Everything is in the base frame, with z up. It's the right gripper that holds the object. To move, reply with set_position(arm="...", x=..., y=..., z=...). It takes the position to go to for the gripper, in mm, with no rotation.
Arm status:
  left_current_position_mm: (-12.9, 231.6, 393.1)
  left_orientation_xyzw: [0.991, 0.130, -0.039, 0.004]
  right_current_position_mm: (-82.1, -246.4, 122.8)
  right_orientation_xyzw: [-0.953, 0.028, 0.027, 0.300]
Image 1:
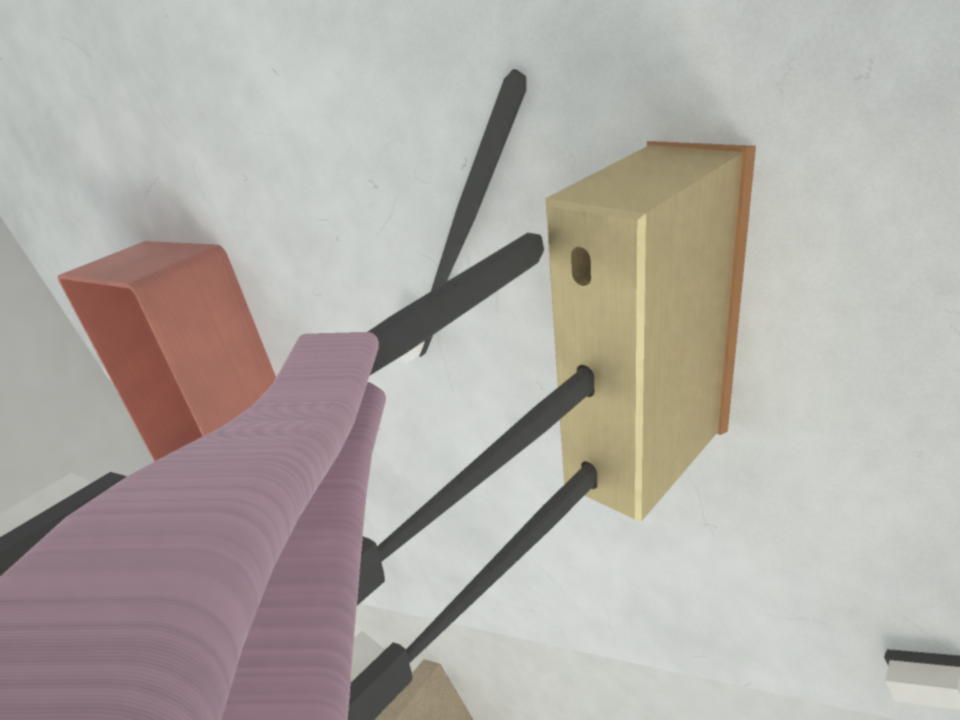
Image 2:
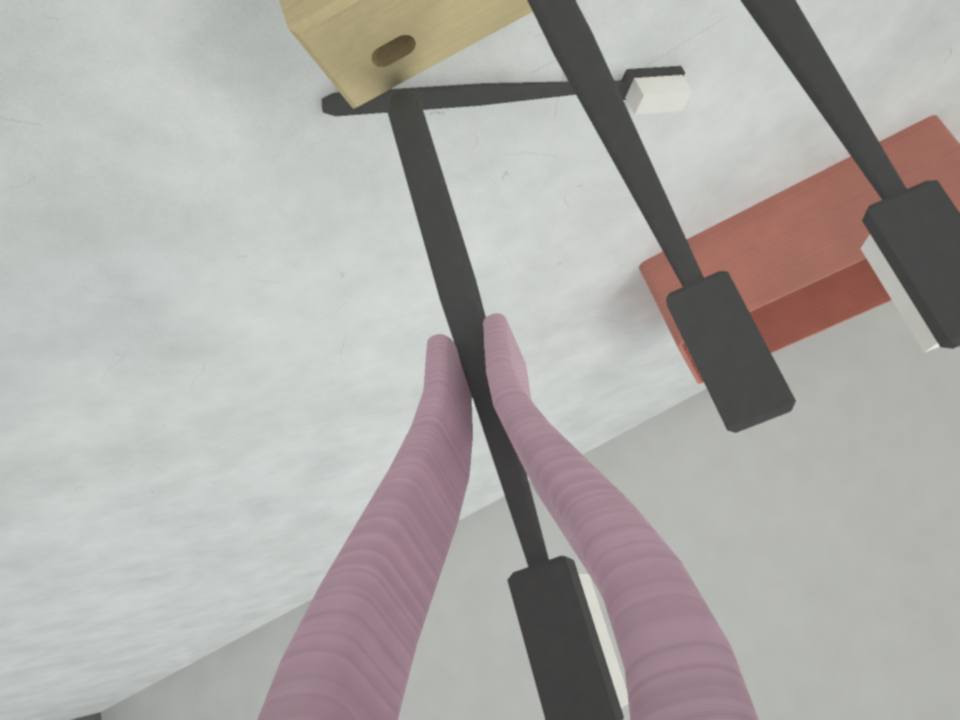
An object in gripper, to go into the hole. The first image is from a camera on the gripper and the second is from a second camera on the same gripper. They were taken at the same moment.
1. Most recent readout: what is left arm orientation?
[0.991, 0.130, -0.039, 0.004]
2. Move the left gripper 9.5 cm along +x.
set_position(arm="left", x=82.1, y=231.6, z=393.1)
